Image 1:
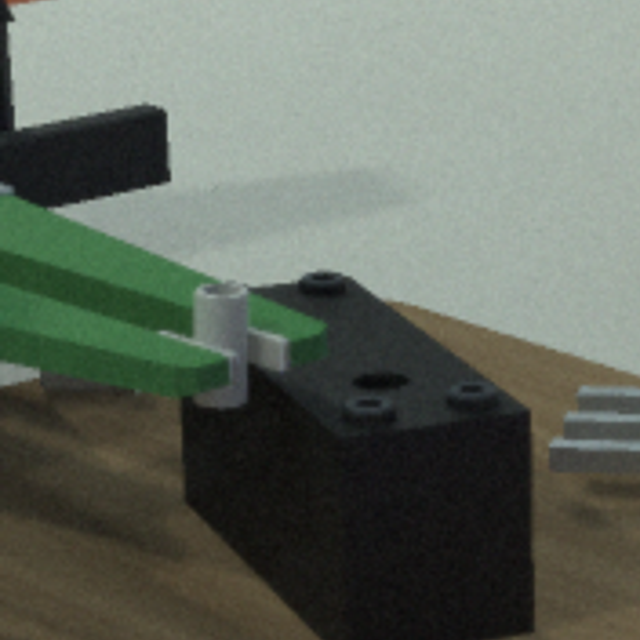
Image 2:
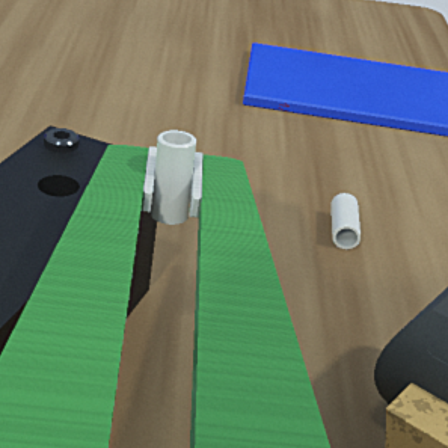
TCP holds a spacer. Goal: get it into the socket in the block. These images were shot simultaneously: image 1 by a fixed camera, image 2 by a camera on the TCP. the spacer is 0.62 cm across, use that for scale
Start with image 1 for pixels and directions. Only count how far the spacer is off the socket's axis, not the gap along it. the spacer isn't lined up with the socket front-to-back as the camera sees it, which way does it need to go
back, away from the camera

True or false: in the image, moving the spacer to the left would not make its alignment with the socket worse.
False

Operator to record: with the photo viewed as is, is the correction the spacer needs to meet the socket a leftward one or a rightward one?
Rightward

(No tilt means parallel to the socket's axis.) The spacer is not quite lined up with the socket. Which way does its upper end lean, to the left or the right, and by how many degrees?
To the right, 3°

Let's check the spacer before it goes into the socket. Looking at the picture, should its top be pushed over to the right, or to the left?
Left
